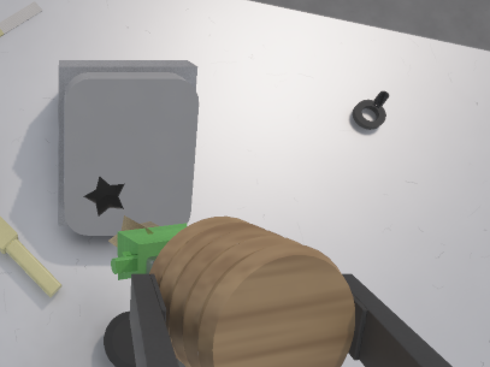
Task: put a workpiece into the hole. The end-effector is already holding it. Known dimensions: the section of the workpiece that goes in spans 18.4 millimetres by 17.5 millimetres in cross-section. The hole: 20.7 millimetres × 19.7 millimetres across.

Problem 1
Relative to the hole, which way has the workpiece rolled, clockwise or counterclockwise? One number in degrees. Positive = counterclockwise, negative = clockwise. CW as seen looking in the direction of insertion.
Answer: +1
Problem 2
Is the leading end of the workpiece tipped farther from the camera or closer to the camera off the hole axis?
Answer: Farther
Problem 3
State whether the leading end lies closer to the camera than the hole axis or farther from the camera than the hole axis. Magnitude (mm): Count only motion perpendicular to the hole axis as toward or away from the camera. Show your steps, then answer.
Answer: Leading end at (130, 237), hole at (105, 196)
Gap along the axis ≈ 78.1 mm
Pushed straight in, it lands at (112, 174)
Its miss has a component of 19.5 px closer to the camera
Scale that way ≈ 1.87 px/mm
Offset = 19.5 / 1.87 = 10.4 mm
=> Closer, 10.4 mm
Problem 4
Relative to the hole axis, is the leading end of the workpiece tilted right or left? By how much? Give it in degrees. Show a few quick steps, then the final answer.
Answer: Leading end at (130, 237)
50 mm back along its center line: (199, 280)
If it were straight, that would be at (150, 304)
The difference has a component of 54.0 px right
At about 3.33 px/mm, that's 54.0 / 3.33 = 16.2 mm
Its back end leans asin(16.2 / 50) = 19° that way, so its leading end points left
=> Left, 19°
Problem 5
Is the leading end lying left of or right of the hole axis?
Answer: Right
